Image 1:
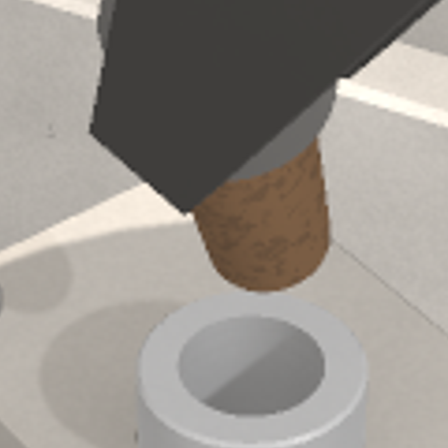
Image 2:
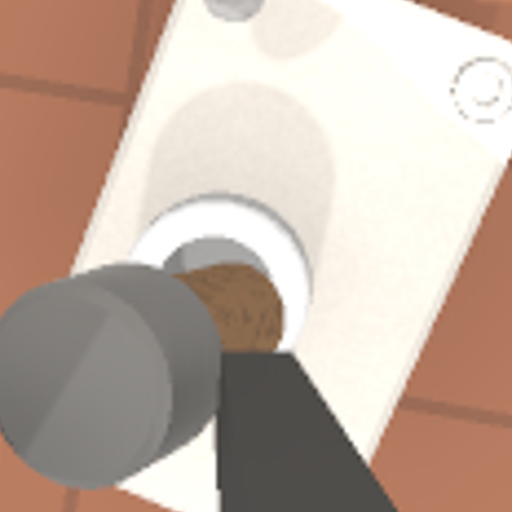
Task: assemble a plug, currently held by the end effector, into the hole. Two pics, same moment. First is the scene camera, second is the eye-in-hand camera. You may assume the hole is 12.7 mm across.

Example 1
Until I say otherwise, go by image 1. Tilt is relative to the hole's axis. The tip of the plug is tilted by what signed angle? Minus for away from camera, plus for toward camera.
-17.5°

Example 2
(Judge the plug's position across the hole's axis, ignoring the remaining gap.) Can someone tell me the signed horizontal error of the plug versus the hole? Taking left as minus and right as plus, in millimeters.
+1.4 mm

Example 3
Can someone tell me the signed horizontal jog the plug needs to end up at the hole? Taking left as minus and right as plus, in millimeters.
-1.4 mm

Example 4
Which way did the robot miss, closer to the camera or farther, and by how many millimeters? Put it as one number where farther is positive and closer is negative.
+2.6 mm

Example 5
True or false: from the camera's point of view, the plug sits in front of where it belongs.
False

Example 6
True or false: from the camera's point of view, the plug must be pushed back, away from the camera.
False

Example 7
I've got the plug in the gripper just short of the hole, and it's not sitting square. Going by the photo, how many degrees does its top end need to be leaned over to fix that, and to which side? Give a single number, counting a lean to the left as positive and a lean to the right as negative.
-8.5°
